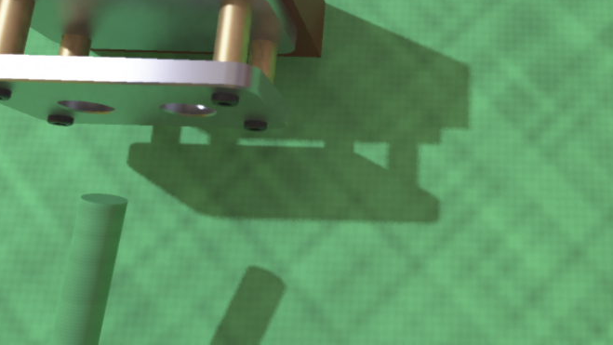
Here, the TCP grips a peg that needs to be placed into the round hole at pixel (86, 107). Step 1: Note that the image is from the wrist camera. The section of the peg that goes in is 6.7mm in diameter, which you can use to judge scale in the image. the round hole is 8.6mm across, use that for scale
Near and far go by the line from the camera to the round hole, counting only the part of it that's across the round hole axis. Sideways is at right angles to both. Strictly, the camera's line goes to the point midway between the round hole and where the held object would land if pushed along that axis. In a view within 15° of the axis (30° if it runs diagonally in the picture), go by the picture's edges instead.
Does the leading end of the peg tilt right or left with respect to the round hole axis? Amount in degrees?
1° right

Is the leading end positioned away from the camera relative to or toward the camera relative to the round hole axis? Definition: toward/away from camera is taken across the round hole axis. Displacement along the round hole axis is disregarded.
Toward

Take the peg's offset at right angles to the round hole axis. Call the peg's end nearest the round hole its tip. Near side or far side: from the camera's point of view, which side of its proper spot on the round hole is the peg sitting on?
Near side

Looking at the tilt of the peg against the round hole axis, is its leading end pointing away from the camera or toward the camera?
Toward

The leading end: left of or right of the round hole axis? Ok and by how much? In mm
5.0 mm right

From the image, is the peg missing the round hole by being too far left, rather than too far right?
No
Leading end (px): (104, 198)
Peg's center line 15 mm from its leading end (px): (85, 293)
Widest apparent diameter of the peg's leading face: 47 px
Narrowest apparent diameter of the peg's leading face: 10 px
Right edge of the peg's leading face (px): (128, 200)
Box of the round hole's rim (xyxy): [57, 100, 114, 113]
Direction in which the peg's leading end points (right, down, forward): [0.19, -0.98, 0.02]
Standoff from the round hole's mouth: 15.3 mm
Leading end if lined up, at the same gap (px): (69, 199)
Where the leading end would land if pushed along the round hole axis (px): (121, 104)
